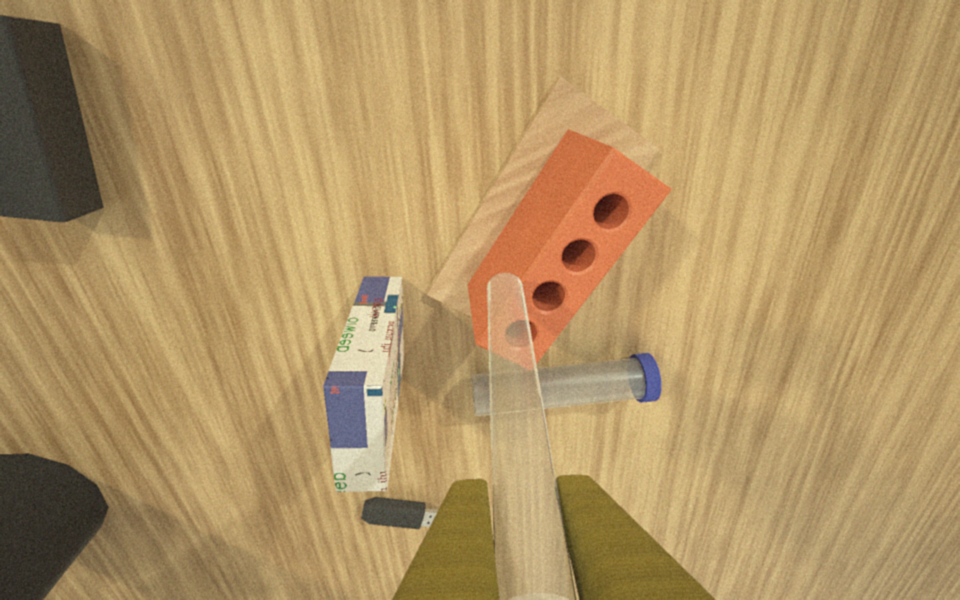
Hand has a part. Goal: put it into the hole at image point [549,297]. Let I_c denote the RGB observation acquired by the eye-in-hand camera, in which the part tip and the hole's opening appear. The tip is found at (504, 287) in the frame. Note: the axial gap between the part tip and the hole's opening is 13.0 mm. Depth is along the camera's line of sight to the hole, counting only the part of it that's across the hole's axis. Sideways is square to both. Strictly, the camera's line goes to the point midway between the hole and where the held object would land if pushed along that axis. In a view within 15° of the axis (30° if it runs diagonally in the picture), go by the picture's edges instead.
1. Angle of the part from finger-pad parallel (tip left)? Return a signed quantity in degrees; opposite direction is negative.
-3
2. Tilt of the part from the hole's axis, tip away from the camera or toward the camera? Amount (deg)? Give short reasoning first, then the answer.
Tip at (504, 287)
50 mm back along its center line: (515, 391)
If it were straight, that would be at (534, 381)
The difference has a component of 3.1 px away from the camera
At about 3.52 px/mm, that's 3.1 / 3.52 = 0.9 mm
Its rear end leans asin(0.9 / 50) = 1° that way, so its tip points toward the camera
Answer: 1° toward
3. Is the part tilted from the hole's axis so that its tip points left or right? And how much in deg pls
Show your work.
Tip at (504, 287)
50 mm back along its center line: (515, 391)
If it were straight, that would be at (534, 381)
The difference has a component of 22.1 px left
At about 4.4 px/mm, that's 22.1 / 4.4 = 5.0 mm
Its rear end leans asin(5.0 / 50) = 6° that way, so its tip points right
Answer: 6° right
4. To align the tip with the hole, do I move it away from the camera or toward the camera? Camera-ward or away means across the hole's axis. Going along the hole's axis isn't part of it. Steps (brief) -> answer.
Tip at (504, 287), hole at (549, 297)
Gap along the axis ≈ 13.0 mm
Pushed straight in, it lands at (499, 271)
Its miss has a component of 42.8 px toward the camera
Scale that way ≈ 2.48 px/mm
Offset = 42.8 / 2.48 = 17.3 mm
Answer: away
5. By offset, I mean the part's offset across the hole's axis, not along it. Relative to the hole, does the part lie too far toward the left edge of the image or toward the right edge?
It lies too far toward the left edge.
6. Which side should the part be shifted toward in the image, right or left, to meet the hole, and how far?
Right, 12.7 mm
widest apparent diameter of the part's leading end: 32 px
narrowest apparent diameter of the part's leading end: 28 px
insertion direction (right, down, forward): [-0.08, -0.45, 0.89]
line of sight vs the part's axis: 29°
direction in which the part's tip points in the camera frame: [0.00, -0.50, 0.87]
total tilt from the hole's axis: 6°
